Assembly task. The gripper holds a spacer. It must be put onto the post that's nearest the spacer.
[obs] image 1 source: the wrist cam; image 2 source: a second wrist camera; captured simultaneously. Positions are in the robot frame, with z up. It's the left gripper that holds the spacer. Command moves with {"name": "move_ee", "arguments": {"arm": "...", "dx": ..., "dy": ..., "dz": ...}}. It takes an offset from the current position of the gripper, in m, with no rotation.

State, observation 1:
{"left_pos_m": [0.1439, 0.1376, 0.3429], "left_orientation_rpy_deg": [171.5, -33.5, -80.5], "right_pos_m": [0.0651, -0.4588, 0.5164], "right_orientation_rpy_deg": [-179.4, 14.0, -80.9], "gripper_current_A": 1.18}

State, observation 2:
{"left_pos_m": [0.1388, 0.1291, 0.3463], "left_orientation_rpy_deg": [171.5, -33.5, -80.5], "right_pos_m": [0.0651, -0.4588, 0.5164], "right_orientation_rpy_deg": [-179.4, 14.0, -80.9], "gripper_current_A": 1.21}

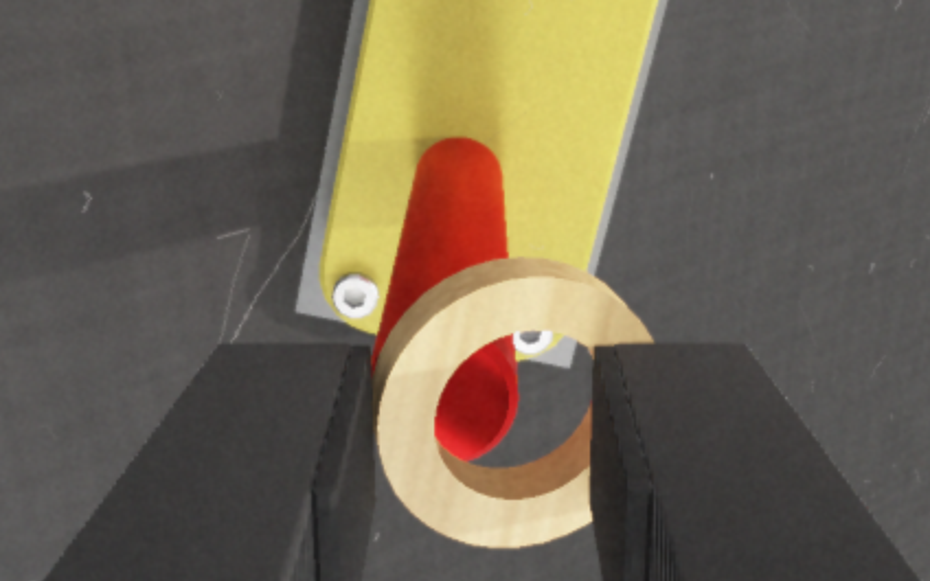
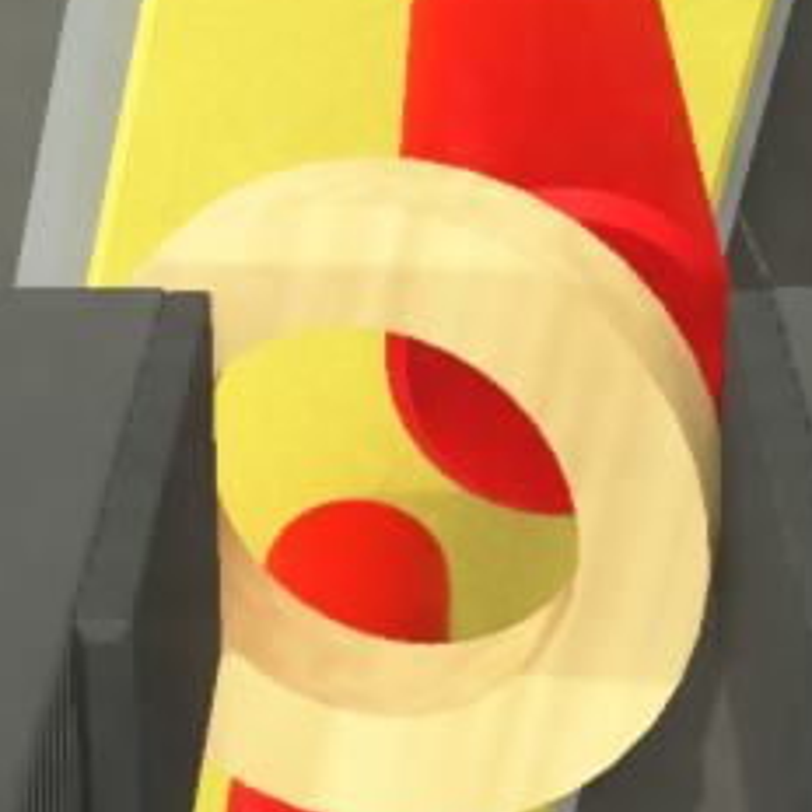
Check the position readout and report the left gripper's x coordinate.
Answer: 0.1388 m

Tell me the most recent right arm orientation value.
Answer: [-179.4, 14.0, -80.9]
